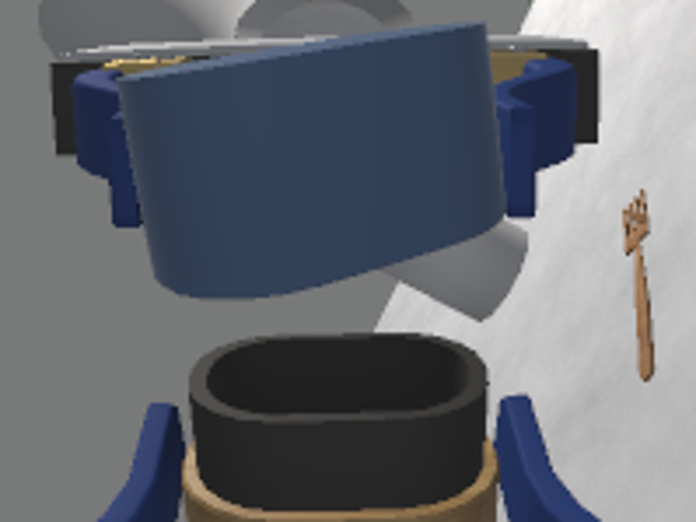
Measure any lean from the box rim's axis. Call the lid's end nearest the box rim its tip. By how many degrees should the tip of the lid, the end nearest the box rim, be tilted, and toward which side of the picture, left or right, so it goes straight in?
7° to the left
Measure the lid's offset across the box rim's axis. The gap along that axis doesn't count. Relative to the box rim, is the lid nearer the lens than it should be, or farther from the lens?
Nearer
